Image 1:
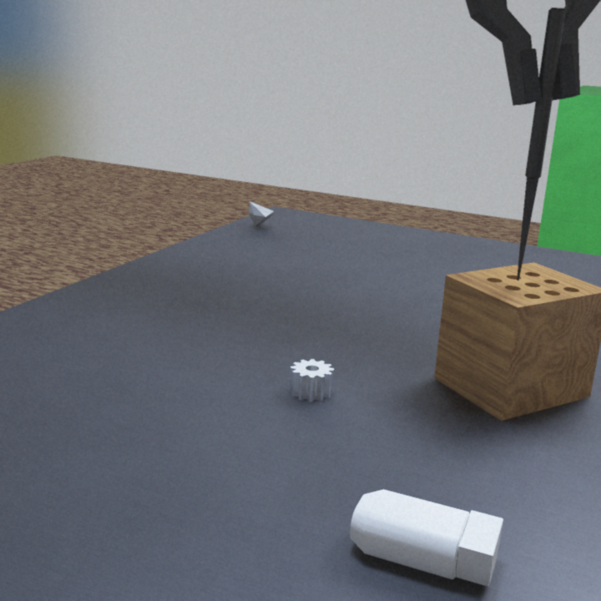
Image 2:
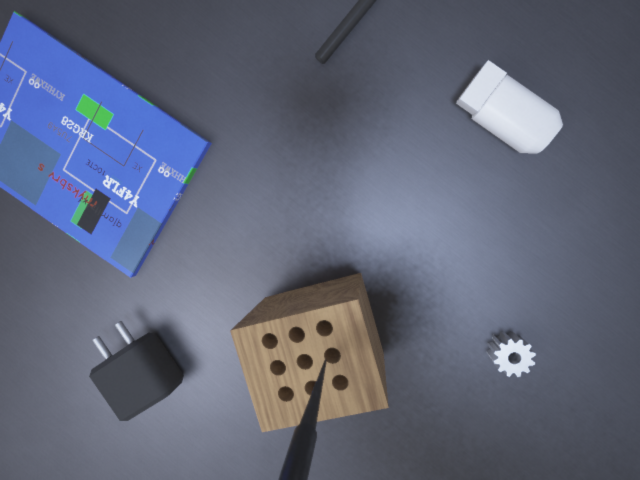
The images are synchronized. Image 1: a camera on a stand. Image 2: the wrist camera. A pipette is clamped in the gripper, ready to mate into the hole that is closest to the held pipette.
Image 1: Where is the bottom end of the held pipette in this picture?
[517, 280]

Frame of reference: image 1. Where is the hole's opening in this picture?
[512, 288]

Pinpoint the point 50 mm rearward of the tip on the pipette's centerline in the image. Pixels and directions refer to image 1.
[532, 177]

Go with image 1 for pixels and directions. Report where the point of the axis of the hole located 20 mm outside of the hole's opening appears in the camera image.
[518, 248]

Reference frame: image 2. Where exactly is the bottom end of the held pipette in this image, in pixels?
[325, 360]

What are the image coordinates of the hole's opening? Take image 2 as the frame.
[332, 355]

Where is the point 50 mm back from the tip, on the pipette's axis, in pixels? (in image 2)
[305, 432]

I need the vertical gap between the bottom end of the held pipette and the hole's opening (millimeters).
4 mm

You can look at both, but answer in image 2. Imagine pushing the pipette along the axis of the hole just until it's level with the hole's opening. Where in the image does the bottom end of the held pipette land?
[326, 357]

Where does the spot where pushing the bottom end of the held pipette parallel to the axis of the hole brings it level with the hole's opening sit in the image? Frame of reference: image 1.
[516, 287]

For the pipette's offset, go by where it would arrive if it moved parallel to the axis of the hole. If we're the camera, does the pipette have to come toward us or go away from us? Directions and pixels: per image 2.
toward us

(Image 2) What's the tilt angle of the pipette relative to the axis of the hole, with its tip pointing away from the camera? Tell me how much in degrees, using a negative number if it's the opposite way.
0

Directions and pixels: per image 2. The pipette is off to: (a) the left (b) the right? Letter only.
a
